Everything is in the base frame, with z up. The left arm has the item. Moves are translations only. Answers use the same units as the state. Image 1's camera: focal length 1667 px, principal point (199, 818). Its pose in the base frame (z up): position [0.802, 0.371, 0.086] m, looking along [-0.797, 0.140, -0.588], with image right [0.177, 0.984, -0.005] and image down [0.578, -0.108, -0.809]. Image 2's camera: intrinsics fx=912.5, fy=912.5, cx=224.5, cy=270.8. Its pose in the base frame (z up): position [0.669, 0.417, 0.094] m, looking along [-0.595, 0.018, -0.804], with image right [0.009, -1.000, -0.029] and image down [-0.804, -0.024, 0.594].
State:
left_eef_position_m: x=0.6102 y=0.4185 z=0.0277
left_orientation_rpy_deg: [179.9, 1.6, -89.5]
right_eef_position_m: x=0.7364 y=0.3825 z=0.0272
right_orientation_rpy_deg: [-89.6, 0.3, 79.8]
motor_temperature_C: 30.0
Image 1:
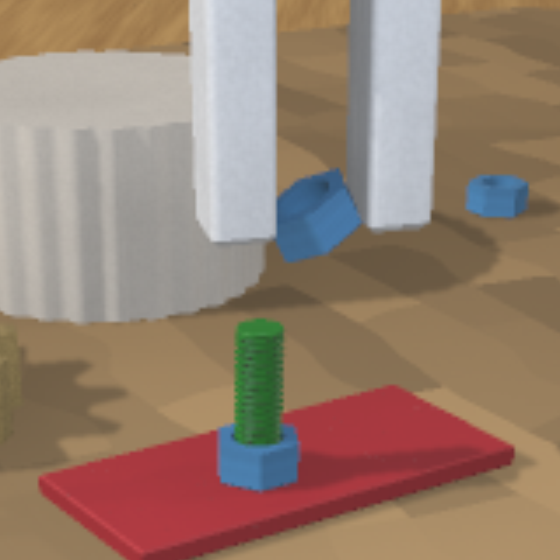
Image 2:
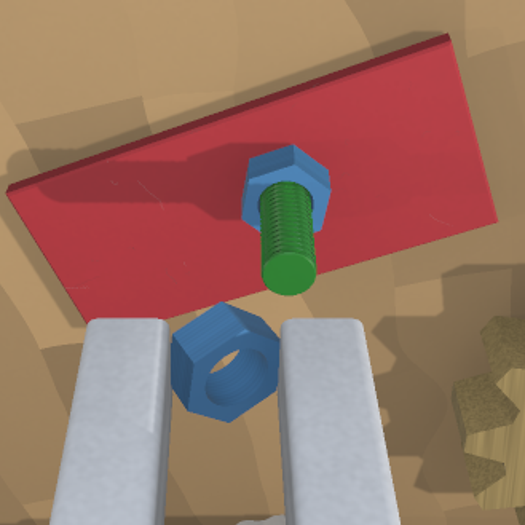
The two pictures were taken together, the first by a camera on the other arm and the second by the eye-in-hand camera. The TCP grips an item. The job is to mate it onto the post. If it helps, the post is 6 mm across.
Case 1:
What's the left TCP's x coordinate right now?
0.6102
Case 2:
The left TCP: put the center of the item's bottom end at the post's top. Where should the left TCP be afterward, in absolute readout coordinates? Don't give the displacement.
x=0.6119 y=0.4109 z=0.0180
